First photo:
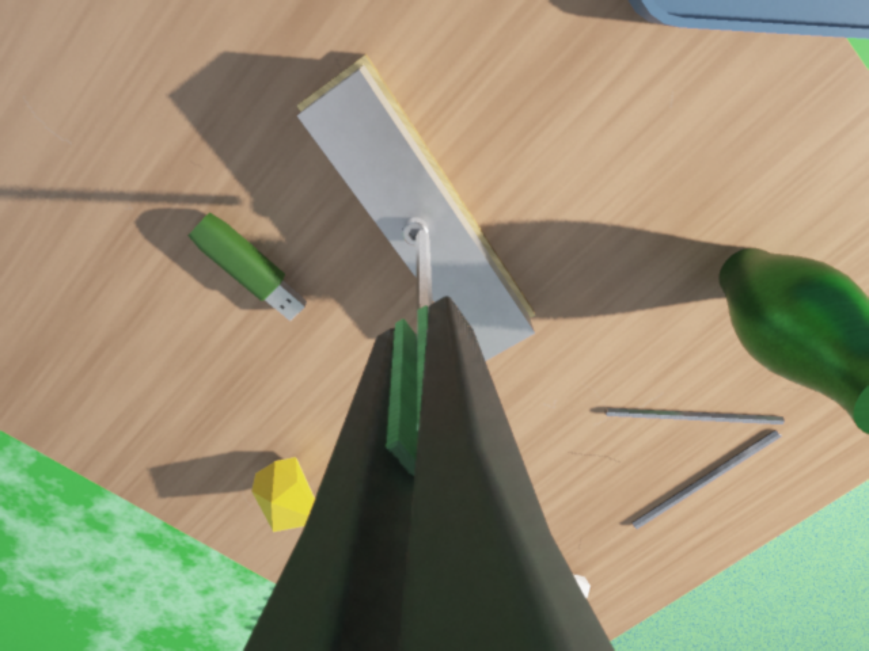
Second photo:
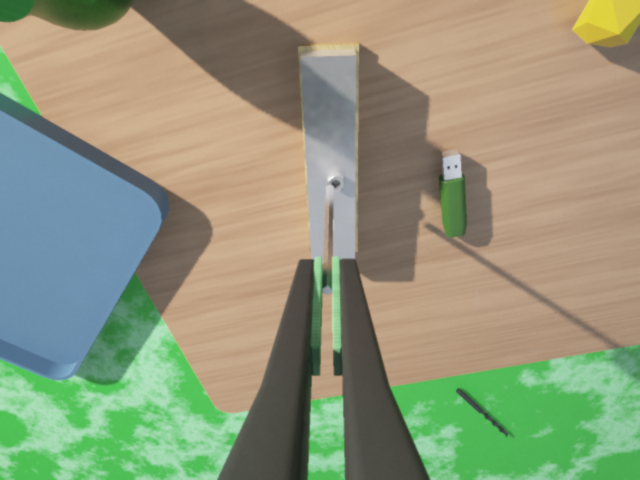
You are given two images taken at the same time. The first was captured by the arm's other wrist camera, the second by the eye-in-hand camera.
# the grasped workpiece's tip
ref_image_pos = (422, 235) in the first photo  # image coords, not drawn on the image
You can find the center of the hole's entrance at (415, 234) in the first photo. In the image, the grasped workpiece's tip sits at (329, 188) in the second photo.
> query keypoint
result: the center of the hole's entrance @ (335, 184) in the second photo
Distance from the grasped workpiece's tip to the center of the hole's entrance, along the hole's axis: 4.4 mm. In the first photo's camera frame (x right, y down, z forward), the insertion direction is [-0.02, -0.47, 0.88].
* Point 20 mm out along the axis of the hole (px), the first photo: (415, 258)
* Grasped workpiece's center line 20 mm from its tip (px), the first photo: (423, 259)
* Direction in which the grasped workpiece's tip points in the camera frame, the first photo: [-0.02, -0.47, 0.88]
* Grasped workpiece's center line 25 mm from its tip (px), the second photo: (329, 215)
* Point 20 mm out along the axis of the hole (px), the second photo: (336, 204)
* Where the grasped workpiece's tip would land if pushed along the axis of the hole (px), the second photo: (329, 184)
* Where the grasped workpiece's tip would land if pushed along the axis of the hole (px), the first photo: (422, 230)
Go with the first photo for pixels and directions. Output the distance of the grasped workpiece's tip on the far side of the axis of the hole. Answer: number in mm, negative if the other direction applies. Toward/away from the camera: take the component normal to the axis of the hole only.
-1.4
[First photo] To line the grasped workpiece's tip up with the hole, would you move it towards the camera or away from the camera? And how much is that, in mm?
1.4 mm away
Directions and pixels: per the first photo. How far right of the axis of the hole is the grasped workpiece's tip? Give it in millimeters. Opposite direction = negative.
+2.3
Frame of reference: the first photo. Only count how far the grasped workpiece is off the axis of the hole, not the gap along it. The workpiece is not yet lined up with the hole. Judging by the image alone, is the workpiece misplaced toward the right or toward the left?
Toward the right
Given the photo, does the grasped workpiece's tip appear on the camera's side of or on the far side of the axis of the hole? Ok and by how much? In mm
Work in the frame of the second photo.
0.1 mm to the camera's side
